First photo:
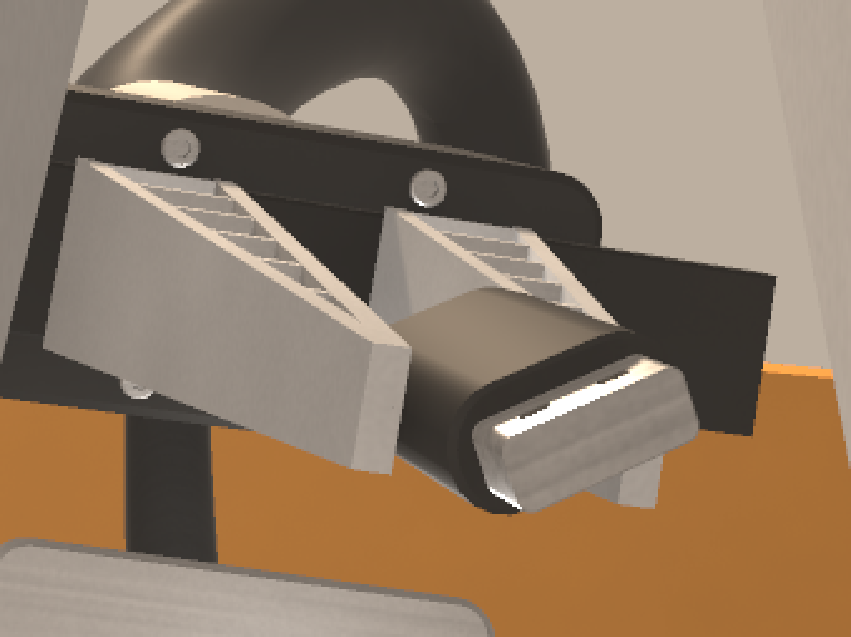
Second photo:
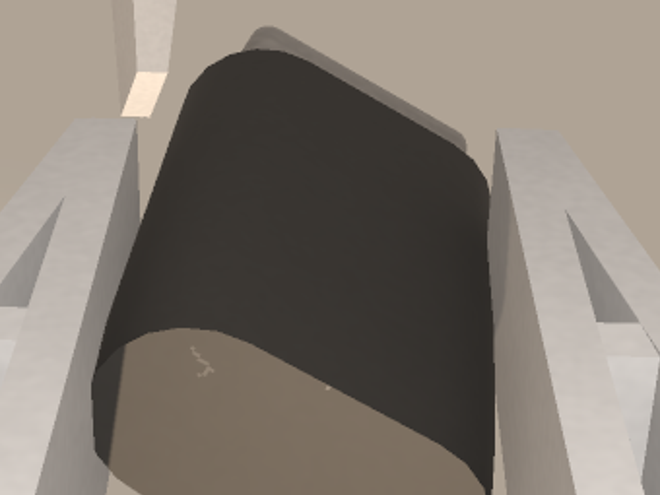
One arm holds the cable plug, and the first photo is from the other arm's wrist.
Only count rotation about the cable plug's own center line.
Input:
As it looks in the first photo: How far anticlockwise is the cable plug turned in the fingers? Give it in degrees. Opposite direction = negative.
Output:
29
